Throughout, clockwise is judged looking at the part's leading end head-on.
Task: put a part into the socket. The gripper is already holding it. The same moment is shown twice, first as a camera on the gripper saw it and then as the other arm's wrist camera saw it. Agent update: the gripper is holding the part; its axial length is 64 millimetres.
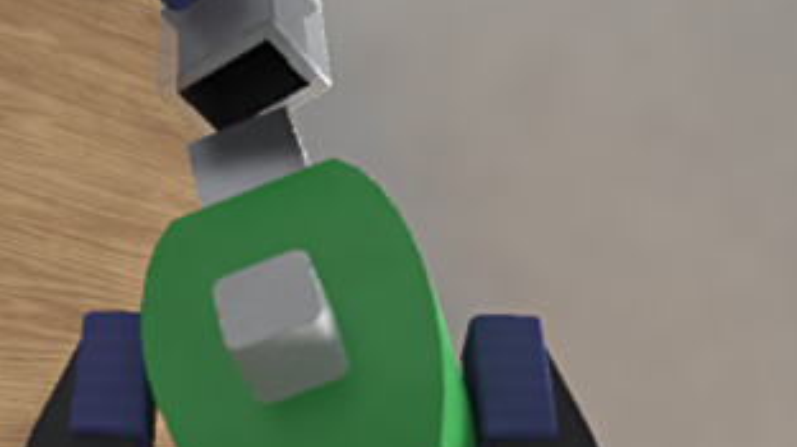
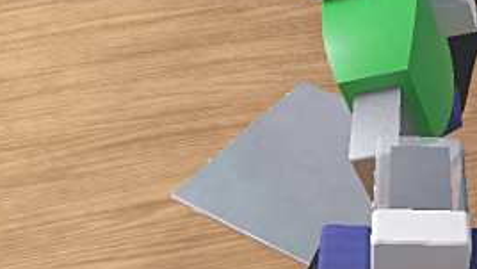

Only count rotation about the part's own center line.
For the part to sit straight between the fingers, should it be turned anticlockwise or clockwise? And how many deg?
anticlockwise, 19°
